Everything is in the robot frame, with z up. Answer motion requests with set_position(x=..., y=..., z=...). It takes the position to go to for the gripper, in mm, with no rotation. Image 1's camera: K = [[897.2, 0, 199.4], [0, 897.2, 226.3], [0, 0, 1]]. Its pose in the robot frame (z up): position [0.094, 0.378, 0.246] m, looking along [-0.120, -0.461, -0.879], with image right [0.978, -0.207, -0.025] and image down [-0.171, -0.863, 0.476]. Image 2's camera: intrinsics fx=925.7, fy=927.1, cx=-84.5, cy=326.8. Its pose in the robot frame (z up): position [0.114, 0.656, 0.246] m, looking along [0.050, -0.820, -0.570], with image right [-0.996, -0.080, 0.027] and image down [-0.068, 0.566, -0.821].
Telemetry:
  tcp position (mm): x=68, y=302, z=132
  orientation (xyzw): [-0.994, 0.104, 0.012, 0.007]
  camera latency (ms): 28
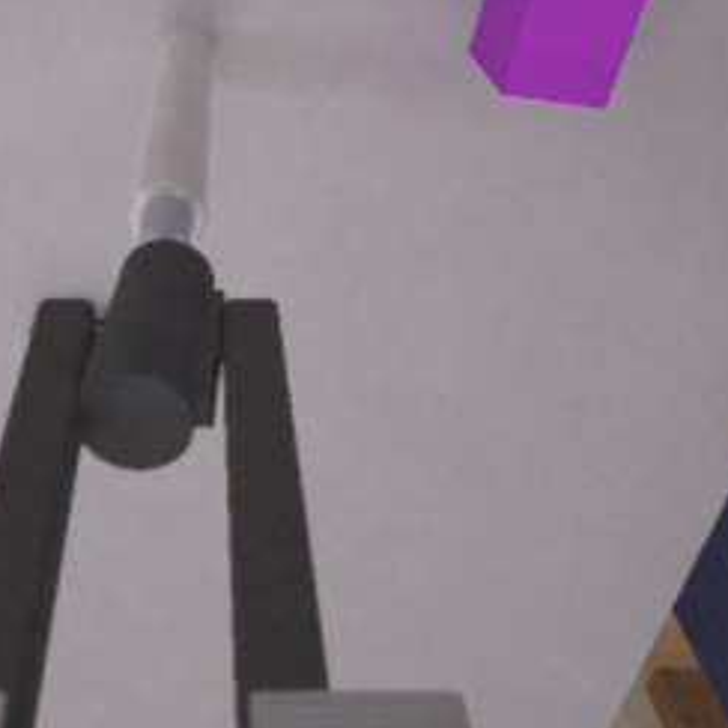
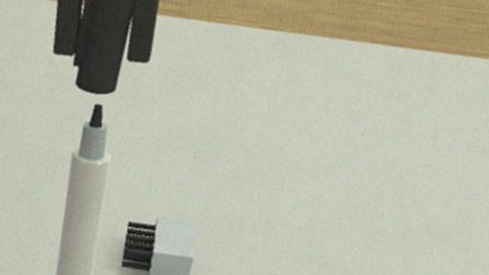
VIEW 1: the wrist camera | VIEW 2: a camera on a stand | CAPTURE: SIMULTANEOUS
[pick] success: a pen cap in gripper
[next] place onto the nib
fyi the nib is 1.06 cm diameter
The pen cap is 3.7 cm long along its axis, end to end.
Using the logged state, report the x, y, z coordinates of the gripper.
x=68, y=302, z=132
